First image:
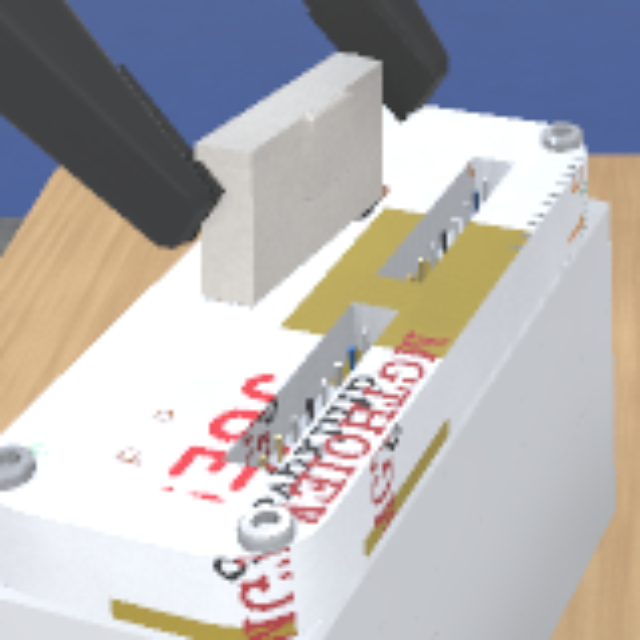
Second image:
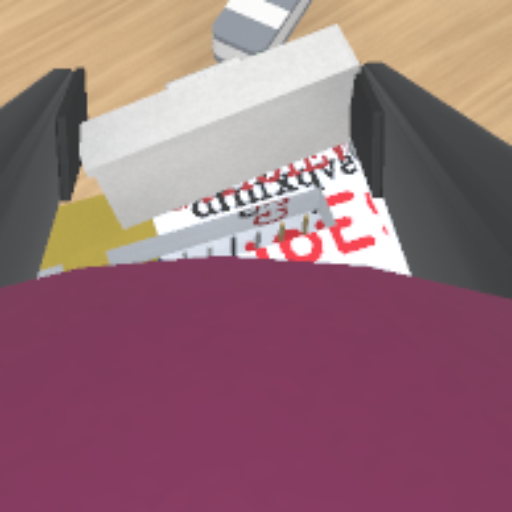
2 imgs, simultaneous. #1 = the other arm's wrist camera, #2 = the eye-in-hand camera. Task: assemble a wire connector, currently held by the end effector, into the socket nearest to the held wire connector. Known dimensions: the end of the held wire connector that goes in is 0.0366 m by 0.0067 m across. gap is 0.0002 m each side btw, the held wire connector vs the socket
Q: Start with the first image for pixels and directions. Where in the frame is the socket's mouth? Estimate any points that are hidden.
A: (315, 380)
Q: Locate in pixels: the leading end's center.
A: (298, 246)
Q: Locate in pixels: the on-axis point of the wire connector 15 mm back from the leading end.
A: (297, 133)
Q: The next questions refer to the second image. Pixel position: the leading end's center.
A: (234, 164)
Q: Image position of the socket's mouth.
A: (221, 238)
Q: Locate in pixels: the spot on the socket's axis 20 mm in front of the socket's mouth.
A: (220, 176)
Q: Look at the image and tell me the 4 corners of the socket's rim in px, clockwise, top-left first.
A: (106, 251), (320, 187), (337, 224), (117, 291)
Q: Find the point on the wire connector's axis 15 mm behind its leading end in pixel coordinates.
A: (218, 113)
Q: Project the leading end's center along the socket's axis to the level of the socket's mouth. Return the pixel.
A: (234, 231)
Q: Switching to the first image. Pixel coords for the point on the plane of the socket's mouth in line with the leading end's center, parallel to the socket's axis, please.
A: (310, 391)
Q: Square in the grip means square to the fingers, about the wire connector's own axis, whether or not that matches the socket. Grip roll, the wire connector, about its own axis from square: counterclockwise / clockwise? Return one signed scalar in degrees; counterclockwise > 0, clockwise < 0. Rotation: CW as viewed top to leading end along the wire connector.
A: 19
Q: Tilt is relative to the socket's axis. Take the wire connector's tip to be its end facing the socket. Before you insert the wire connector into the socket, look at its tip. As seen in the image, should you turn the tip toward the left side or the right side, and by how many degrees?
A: The right side, 4 degrees
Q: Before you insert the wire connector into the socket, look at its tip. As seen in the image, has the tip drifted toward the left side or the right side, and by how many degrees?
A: The left side, 4 degrees
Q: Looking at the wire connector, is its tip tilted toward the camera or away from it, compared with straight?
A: toward
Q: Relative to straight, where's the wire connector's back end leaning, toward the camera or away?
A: It's leaning away from the camera.
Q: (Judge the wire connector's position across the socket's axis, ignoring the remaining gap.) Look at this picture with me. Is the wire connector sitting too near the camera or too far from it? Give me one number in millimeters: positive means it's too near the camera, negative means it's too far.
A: +2.2 mm
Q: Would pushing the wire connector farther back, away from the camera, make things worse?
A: No
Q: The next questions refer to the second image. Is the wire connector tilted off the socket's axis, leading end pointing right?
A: yes
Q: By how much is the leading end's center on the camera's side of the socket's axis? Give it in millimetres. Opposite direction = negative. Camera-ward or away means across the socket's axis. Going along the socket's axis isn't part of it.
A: -1.1
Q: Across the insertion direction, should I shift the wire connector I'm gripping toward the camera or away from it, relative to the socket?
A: I should shift it toward the camera.
